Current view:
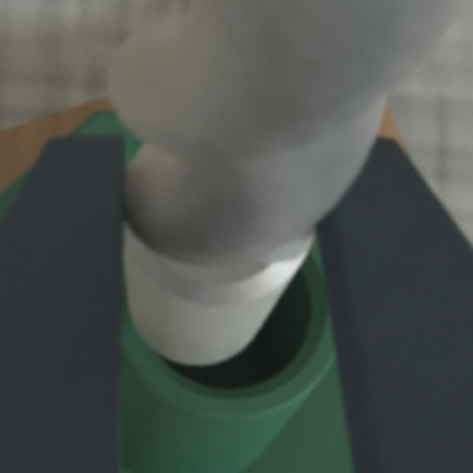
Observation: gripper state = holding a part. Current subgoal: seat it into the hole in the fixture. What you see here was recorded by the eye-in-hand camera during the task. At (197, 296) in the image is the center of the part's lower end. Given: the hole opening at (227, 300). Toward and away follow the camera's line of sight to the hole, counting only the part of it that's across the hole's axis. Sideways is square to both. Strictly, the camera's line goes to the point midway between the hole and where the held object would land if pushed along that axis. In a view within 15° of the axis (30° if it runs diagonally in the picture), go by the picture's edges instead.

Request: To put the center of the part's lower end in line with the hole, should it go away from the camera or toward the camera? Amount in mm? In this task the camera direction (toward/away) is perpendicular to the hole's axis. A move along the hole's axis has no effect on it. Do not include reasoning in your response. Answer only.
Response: 2 mm away
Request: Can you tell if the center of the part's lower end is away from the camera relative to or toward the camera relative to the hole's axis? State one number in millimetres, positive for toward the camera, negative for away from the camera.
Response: 2
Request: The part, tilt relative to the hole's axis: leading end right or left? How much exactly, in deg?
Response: 1 deg right
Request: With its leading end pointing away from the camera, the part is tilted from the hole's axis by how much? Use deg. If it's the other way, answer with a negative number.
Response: 12
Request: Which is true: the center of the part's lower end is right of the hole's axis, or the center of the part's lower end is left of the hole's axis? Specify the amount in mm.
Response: 3 mm left
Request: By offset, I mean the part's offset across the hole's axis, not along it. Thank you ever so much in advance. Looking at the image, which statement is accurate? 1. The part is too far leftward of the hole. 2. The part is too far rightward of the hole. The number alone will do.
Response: 1
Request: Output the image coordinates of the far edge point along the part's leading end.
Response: (221, 248)
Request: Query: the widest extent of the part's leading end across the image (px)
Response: 110
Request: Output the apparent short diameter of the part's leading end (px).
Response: 109
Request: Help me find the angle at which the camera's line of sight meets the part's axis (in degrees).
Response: 6
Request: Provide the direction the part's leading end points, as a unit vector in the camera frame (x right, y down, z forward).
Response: [0.00, 0.17, 0.99]
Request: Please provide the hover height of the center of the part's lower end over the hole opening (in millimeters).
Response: 4
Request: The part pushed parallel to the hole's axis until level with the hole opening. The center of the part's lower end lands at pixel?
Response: (191, 309)
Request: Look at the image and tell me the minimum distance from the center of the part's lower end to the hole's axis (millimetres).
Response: 4
